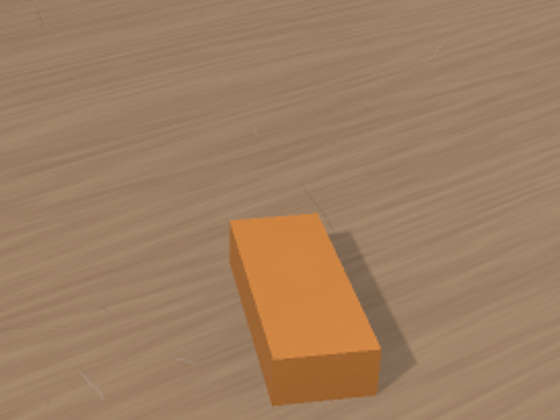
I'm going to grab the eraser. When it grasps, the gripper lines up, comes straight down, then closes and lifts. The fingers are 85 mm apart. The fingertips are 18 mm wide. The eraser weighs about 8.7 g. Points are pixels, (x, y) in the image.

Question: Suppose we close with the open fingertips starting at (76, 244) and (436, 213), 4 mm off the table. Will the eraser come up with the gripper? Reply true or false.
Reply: true
